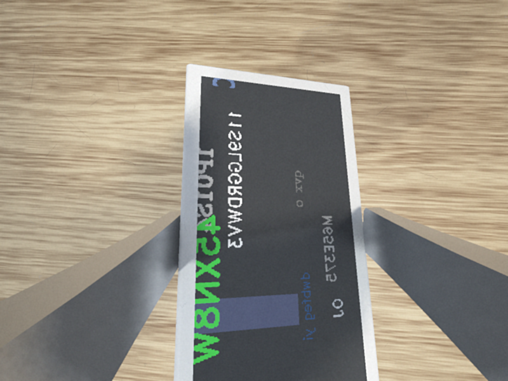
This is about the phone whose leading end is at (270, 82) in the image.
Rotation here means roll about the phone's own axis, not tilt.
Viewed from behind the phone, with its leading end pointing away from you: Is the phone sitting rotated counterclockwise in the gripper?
No

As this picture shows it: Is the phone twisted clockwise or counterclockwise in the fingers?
Clockwise

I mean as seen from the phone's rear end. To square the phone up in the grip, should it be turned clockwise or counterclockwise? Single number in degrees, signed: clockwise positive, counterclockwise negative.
-15

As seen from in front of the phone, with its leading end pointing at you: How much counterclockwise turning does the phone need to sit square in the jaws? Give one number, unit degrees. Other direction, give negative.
-15
